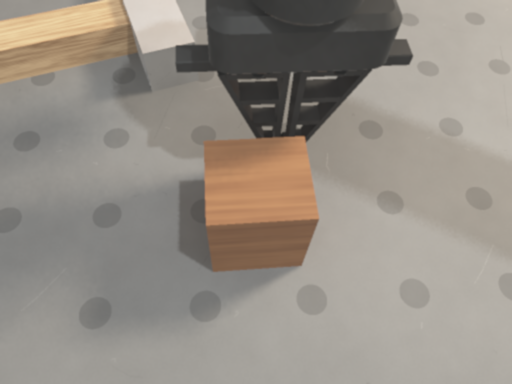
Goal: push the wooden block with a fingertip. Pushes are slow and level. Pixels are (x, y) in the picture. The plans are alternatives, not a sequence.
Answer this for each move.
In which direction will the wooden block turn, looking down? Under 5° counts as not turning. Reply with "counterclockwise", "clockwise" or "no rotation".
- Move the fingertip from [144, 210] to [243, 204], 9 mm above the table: clockwise
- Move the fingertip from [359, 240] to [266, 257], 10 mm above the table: clockwise
